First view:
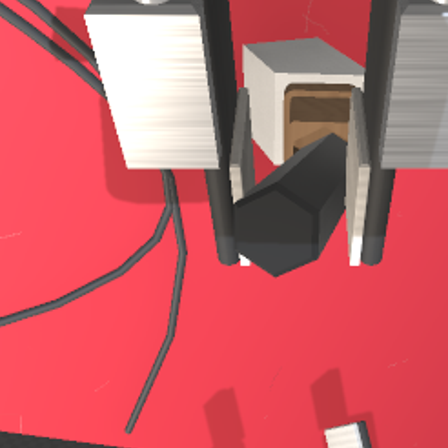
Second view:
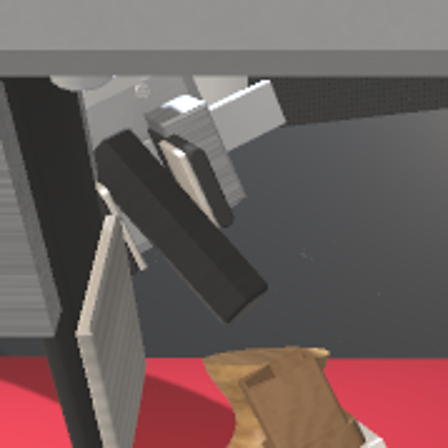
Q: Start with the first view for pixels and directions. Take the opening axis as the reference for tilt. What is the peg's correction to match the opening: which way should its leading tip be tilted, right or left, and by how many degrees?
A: Left, 11.2 degrees
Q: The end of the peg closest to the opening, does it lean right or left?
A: It leans right.
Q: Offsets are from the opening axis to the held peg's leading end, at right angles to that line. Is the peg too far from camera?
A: No
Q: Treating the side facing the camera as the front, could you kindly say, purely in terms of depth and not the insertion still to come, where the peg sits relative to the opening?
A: In front of it
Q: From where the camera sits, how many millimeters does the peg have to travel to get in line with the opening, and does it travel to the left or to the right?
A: 2 mm, to the left
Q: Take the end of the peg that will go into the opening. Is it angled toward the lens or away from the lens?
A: Away from the lens
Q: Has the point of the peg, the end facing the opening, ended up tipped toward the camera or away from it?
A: Away from it
